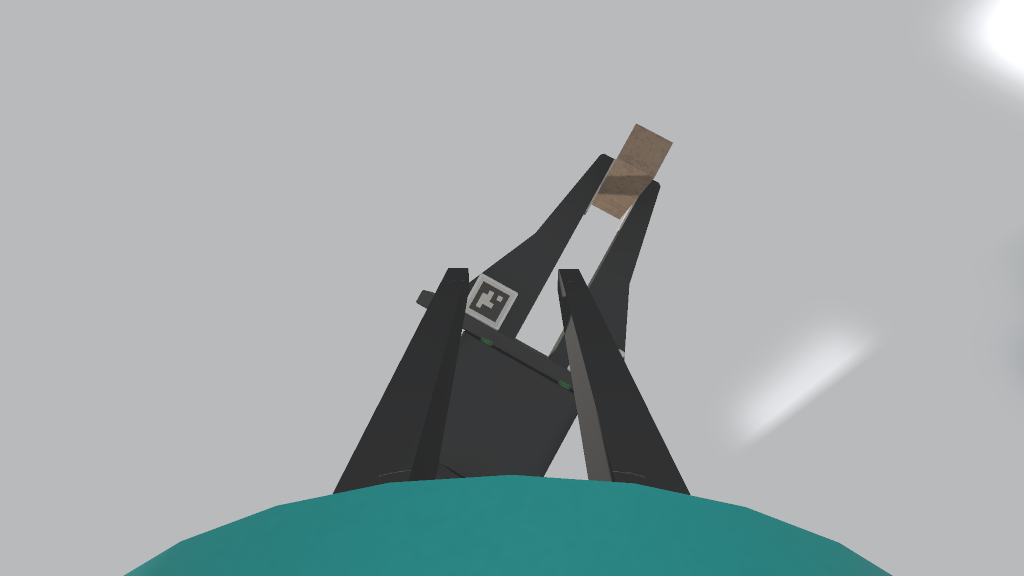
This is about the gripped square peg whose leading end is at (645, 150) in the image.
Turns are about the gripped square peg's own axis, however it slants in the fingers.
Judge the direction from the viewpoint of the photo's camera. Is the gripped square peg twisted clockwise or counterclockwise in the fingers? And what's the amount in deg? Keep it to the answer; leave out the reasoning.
0°
